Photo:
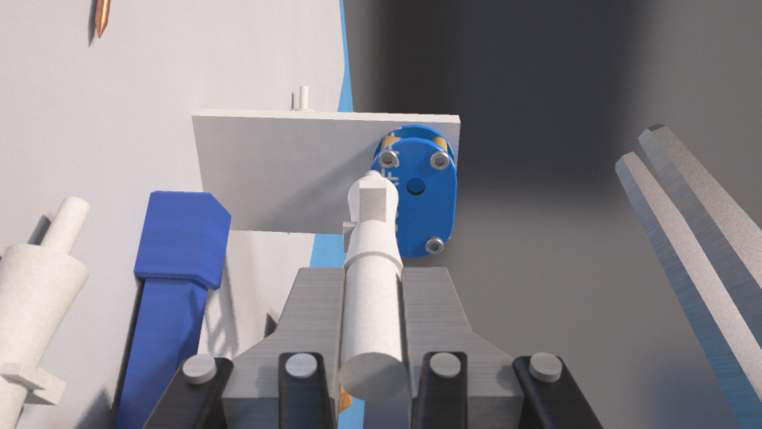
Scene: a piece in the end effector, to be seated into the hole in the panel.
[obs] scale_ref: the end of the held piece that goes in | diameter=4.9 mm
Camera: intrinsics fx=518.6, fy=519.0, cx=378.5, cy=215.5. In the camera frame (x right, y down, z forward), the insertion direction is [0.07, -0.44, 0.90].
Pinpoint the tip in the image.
(373, 177)
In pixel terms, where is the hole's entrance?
(415, 186)
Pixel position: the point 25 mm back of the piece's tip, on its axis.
(373, 220)
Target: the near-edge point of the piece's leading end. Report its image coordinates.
(373, 169)
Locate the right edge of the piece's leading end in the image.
(381, 177)
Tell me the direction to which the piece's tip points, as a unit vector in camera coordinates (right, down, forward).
[-0.01, -0.50, 0.87]
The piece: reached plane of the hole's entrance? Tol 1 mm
yes
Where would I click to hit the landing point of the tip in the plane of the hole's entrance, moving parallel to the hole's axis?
(373, 176)
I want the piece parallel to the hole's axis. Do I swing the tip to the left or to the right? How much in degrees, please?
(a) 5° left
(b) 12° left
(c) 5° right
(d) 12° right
c
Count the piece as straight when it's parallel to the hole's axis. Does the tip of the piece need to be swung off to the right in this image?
Yes.
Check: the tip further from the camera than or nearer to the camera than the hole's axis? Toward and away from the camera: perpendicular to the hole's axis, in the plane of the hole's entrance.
nearer
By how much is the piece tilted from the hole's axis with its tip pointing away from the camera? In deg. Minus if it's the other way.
-3
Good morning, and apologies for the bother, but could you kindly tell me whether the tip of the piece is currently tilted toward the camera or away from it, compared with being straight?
Toward
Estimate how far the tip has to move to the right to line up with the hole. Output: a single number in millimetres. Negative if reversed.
12.7
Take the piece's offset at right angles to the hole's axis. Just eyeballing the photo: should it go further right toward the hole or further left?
It should go further right.
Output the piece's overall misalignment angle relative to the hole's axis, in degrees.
6
